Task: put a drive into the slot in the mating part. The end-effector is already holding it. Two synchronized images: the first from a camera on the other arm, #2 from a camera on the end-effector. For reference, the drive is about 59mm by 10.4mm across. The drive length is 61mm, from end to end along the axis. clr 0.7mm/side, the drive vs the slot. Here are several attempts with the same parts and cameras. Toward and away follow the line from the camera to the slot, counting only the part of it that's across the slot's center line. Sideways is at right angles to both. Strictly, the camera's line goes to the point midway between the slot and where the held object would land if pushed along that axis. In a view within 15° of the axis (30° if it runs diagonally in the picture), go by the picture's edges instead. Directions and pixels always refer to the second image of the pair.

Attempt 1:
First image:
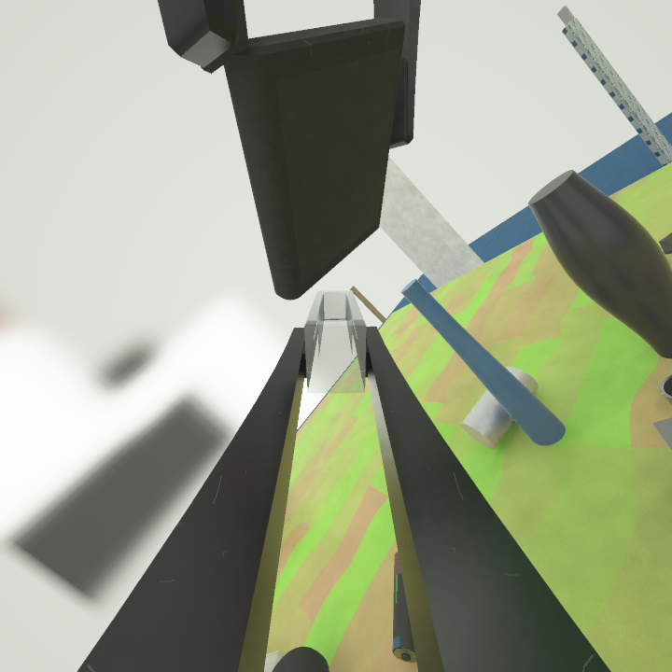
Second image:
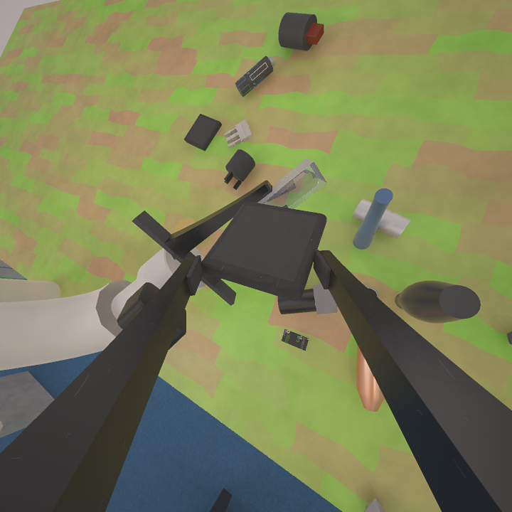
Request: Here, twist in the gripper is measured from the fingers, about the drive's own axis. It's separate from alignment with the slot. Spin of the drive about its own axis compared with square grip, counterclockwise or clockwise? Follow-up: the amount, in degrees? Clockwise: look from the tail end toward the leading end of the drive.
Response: 5° counterclockwise

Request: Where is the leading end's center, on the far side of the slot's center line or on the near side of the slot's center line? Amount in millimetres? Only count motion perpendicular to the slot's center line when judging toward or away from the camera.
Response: 0 mm

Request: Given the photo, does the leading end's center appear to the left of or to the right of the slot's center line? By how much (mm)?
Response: 3 mm left

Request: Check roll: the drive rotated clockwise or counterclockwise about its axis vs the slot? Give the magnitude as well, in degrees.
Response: 37° clockwise

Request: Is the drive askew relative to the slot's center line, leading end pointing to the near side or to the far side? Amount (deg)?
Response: 6° to the near side

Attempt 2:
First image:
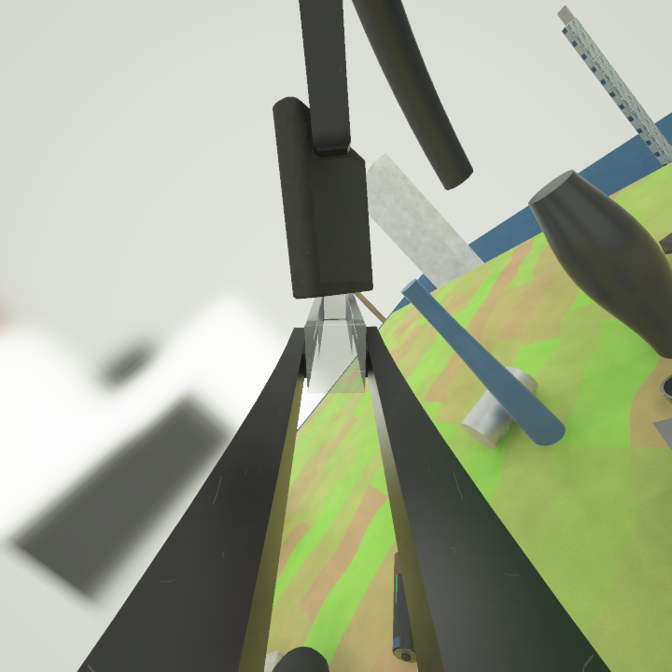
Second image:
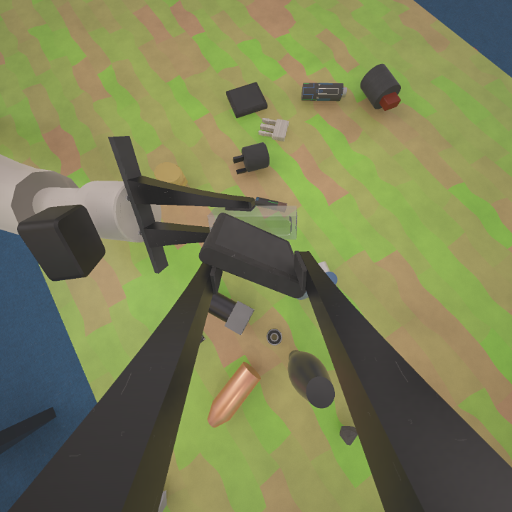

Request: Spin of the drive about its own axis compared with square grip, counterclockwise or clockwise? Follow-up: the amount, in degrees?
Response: 28° clockwise

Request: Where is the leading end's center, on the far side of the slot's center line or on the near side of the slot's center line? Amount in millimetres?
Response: 1 mm to the far side

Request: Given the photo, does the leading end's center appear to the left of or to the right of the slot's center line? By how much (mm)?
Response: 3 mm right

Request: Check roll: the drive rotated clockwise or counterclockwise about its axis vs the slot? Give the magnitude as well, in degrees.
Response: 28° clockwise

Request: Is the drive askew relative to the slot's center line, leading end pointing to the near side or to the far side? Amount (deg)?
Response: 7° to the far side
